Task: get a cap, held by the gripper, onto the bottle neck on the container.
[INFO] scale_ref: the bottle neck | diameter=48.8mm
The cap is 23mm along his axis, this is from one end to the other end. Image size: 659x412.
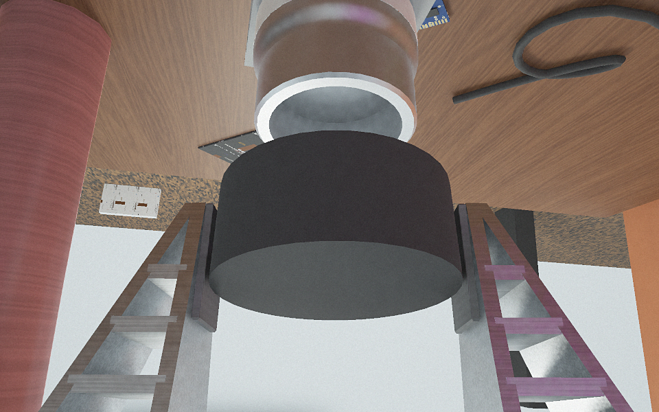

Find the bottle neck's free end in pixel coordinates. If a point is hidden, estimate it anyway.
(335, 129)

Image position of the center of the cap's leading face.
(335, 197)

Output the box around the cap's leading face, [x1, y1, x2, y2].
[221, 129, 449, 241]

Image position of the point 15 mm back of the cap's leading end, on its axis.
(335, 255)

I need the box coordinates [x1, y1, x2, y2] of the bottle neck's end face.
[257, 77, 414, 168]

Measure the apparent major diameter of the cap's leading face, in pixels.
228

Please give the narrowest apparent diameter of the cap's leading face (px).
112

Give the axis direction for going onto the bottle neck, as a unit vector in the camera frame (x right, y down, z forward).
[0.01, -0.91, 0.42]

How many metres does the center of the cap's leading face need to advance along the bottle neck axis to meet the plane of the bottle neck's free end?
0.0308 m

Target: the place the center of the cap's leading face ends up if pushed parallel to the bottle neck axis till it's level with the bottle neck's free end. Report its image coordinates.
(335, 94)

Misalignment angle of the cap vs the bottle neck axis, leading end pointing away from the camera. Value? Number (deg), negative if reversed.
+3

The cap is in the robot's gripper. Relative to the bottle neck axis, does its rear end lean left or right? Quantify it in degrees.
0 degrees

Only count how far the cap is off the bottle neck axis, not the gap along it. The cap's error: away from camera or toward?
Toward the camera.
